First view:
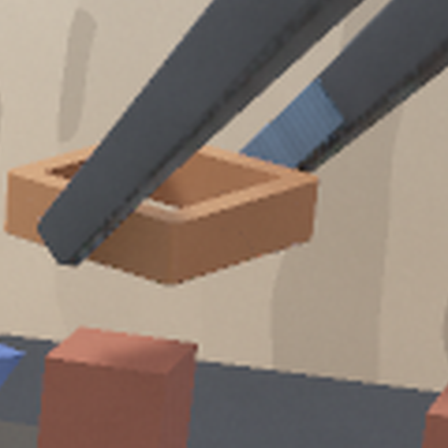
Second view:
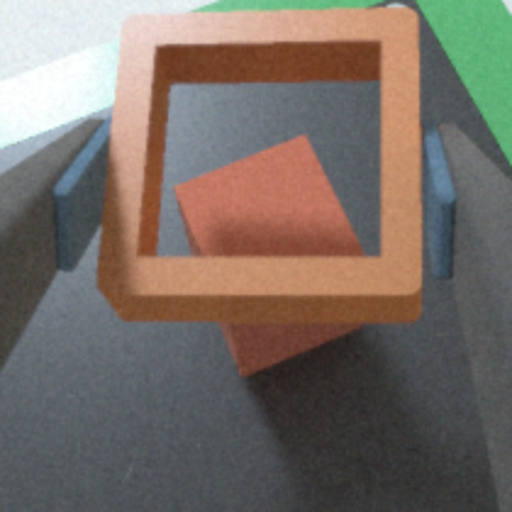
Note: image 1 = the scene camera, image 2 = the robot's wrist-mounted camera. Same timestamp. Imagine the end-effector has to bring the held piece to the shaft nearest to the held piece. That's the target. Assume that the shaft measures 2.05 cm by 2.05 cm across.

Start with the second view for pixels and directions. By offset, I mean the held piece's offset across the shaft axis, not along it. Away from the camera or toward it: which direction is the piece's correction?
Away from the camera.
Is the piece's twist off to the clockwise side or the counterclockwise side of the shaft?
clockwise
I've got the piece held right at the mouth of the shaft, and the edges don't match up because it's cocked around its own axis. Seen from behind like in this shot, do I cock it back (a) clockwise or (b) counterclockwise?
b
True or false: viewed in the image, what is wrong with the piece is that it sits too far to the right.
True
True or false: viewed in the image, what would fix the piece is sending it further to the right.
False
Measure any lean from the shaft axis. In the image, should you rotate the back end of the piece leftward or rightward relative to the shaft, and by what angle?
Rightward, 4°
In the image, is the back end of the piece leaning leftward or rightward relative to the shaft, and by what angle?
Leftward, 4°
